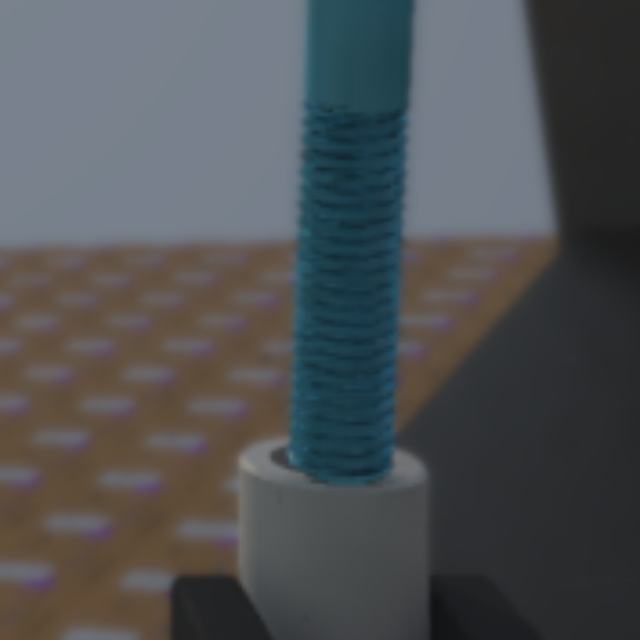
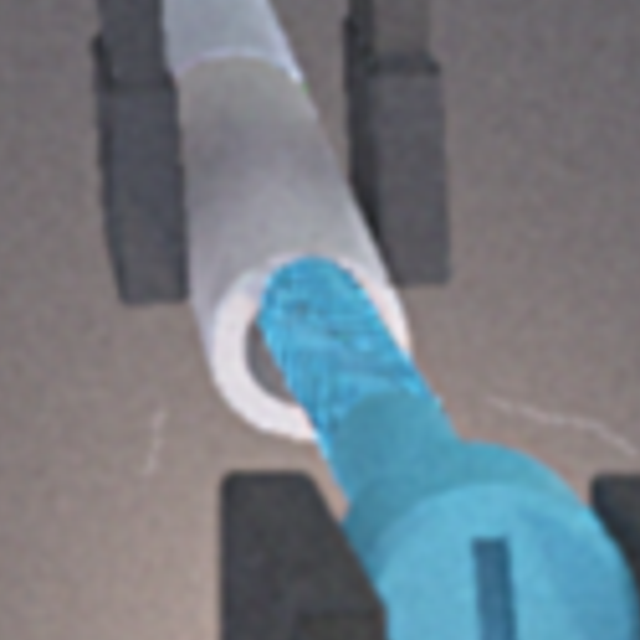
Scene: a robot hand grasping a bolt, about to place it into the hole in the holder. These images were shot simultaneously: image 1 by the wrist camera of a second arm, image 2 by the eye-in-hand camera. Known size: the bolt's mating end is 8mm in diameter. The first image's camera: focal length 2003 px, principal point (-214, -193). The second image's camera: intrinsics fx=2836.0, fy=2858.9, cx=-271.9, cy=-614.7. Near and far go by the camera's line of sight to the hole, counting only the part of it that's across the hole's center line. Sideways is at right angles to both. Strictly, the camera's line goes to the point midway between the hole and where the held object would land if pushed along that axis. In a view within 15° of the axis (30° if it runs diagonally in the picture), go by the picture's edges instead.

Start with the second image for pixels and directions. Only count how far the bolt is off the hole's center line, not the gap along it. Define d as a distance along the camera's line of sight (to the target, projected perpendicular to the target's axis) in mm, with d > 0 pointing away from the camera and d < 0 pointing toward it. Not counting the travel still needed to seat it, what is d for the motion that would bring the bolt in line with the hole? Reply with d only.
3.1

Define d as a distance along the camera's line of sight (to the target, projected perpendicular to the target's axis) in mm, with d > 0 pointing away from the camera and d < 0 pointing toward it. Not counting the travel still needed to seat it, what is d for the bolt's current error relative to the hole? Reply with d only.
-3.1

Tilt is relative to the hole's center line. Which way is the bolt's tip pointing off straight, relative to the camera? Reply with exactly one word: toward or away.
away

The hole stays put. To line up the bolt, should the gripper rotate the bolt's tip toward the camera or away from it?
Rotate the tip 10.8° toward the camera.

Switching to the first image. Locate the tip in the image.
(339, 461)

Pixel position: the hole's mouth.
(332, 460)

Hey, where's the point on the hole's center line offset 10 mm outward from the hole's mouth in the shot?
(330, 329)

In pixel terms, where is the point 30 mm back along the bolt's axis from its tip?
(356, 79)

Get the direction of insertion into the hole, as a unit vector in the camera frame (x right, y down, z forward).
[0.00, 1.00, -0.04]

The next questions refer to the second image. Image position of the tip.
(312, 309)

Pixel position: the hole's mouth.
(308, 347)

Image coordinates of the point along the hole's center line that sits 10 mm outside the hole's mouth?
(335, 421)

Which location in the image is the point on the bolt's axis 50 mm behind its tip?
(474, 594)

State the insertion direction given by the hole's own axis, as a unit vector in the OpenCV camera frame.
[0.02, -0.18, 0.98]

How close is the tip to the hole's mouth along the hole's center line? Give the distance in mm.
0.8 mm

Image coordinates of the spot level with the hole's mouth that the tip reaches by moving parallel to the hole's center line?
(310, 303)

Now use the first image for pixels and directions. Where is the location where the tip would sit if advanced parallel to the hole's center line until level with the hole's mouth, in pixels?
(339, 472)

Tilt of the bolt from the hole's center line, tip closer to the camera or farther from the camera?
farther

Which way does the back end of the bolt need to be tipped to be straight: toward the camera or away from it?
The back end needs to be tipped away from the camera.
